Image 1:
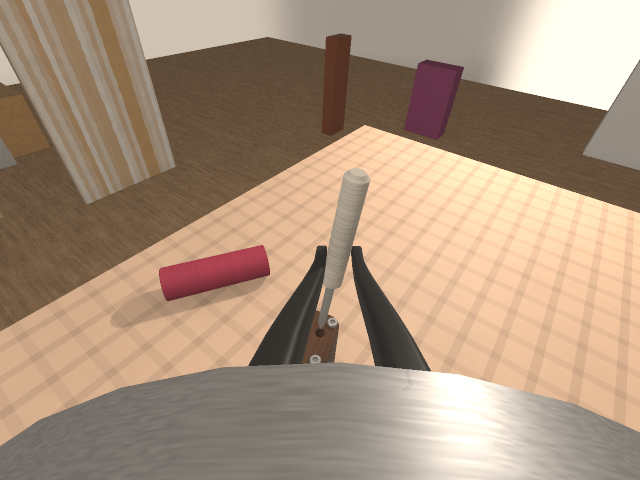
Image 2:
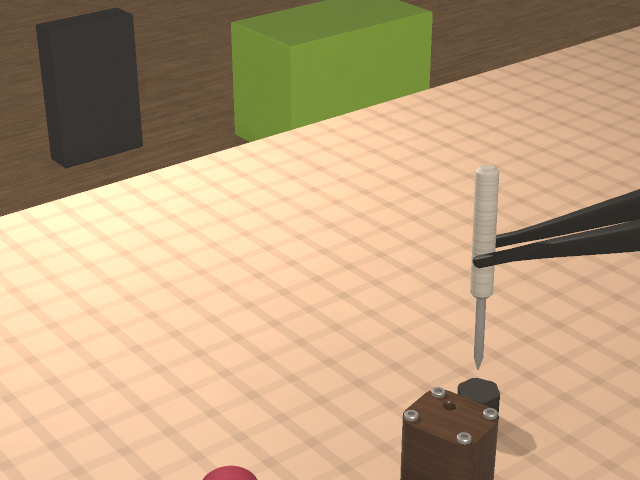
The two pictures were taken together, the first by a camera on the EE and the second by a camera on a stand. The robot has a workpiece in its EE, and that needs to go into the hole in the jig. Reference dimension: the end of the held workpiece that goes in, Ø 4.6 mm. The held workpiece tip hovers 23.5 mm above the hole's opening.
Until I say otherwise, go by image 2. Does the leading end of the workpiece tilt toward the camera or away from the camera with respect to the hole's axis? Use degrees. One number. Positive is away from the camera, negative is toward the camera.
-6
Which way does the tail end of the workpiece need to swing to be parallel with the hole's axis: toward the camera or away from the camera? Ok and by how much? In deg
6 degrees toward
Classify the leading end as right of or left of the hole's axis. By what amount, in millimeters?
12.2 mm right
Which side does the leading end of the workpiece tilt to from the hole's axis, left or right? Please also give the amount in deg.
1 degree right
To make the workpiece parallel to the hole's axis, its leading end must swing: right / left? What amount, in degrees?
1 degree left
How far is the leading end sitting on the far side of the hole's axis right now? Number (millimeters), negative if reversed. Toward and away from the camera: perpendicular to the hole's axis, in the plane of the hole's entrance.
-2.1
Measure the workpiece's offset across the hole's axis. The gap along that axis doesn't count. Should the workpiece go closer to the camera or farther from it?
Farther
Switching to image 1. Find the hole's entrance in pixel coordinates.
(319, 332)
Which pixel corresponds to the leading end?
(320, 328)
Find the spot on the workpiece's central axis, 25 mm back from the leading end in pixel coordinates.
(327, 300)
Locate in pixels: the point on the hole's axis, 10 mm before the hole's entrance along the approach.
(320, 323)
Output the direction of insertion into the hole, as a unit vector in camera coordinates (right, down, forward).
[-0.04, 0.75, 0.66]
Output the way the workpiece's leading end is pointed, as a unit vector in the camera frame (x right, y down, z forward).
[-0.14, 0.76, 0.63]
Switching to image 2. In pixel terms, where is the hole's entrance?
(449, 405)
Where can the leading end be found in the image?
(477, 369)
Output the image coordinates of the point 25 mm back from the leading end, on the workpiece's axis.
(480, 322)
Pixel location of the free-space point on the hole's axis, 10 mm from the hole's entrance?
(450, 388)
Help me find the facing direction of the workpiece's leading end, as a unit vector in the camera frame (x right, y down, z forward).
[0.01, 0.93, 0.38]
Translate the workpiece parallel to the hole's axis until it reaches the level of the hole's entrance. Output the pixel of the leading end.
(475, 410)
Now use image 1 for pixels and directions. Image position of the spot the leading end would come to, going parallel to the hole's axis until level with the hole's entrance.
(318, 349)
